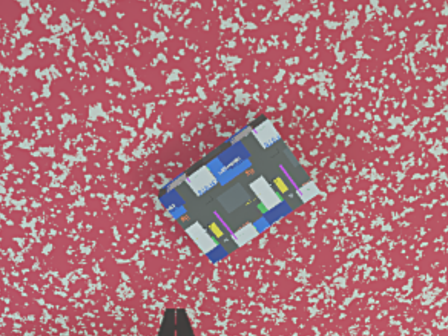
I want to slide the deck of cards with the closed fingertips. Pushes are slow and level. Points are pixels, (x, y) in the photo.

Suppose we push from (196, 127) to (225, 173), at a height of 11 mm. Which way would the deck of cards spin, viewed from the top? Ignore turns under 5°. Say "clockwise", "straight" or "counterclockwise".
straight
